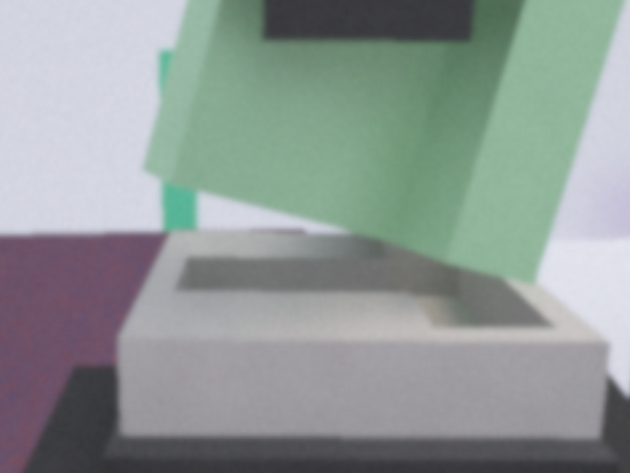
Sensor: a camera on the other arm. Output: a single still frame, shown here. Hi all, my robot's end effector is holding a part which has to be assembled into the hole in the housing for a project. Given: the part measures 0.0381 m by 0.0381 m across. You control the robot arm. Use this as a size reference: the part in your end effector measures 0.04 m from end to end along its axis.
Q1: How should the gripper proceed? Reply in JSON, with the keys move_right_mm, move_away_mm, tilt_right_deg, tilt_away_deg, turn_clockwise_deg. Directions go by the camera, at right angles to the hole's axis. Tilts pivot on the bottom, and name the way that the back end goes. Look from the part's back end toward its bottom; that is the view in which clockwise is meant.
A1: {"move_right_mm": 4.3, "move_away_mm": 0.2, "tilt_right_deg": -15, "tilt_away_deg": -9, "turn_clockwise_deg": 19}
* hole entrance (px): [340, 273]
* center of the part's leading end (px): [306, 217]
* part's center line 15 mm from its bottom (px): [342, 94]
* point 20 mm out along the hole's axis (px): [346, 106]
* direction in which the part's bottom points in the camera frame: [-0.27, 0.96, 0.10]
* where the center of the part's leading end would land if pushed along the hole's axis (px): [305, 273]
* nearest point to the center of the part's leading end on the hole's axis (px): [342, 217]
